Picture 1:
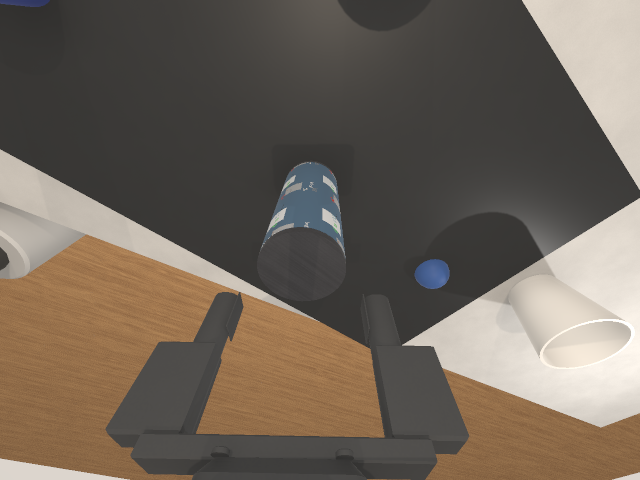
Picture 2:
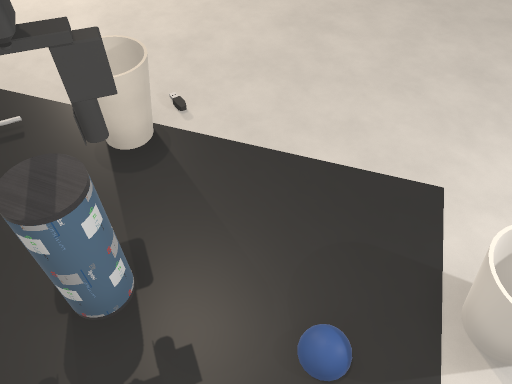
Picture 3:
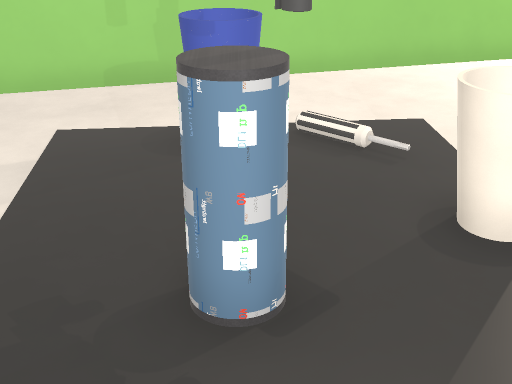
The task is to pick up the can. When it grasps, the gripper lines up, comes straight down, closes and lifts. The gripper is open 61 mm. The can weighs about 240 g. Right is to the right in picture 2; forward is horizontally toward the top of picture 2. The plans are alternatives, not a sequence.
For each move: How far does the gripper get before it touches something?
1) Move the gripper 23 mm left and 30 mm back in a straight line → All the way
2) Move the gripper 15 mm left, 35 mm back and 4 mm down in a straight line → All the way
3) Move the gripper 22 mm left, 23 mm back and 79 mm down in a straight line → About 28 mm
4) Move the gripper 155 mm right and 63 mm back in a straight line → All the way
